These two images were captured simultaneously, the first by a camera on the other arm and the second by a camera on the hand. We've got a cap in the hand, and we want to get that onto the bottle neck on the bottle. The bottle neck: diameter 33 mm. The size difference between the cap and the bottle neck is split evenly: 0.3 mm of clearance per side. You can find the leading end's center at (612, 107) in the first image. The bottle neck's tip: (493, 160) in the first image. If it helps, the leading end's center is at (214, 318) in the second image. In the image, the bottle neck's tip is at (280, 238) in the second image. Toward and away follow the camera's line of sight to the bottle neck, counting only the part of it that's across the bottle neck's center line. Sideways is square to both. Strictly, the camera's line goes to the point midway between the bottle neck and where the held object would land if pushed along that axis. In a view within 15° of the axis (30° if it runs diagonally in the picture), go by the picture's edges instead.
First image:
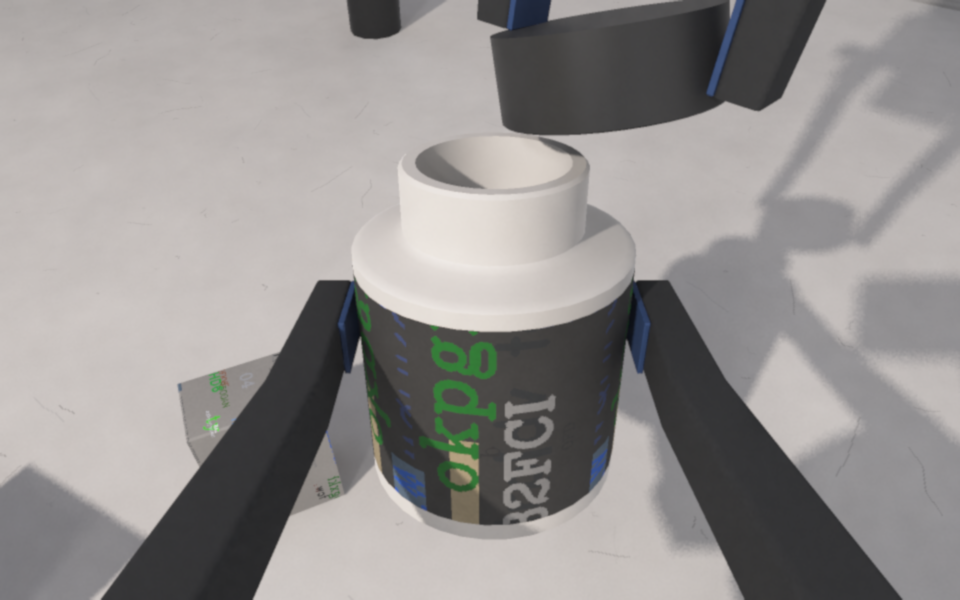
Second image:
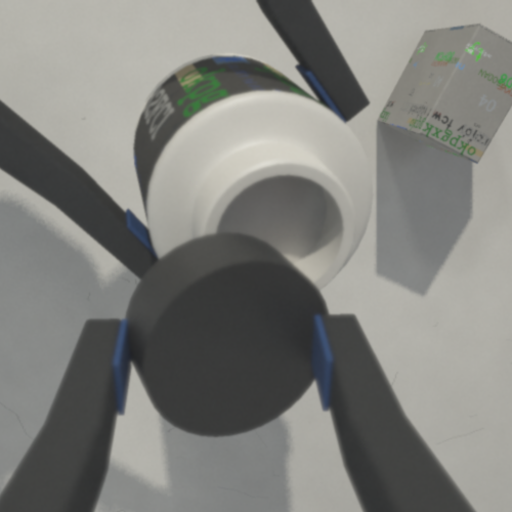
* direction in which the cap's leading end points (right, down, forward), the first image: [0.15, 0.90, 0.41]
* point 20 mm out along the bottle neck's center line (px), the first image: (494, 37)
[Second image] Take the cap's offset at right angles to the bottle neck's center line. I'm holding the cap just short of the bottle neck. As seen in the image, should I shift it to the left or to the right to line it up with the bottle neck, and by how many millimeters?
To the right, 18.9 mm
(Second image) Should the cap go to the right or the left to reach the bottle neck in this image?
The right
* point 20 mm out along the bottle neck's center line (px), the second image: (307, 282)
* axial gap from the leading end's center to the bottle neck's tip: 8.8 mm
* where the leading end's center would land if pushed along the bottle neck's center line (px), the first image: (607, 159)
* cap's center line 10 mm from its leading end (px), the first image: (607, 44)
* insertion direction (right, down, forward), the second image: [-0.17, -0.48, 0.86]
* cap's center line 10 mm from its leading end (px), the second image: (232, 343)
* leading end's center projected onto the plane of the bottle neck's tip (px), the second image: (207, 297)
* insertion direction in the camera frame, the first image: [0.00, 0.86, 0.51]
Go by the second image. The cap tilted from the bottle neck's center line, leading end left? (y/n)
yes
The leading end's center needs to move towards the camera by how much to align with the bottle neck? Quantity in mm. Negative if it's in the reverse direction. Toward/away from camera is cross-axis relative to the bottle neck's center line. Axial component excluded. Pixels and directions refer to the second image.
5.4
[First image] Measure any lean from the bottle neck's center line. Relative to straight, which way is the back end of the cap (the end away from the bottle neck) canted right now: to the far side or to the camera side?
Far side
